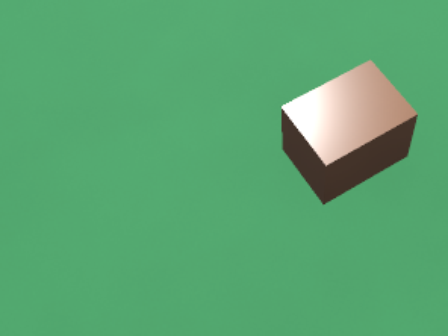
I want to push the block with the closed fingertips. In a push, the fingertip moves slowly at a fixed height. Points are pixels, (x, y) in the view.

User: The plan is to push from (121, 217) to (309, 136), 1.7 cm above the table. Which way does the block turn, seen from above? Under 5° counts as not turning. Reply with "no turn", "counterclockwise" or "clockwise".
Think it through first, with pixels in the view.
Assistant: In the view, it goes mostly right.
The center of mass is at (346, 132). Projected to the push's height, it's at (348, 120).
The push's line passes through the center of mass.
Pushing right, through the center of mass, slides it with almost no turn.
Answer: no turn
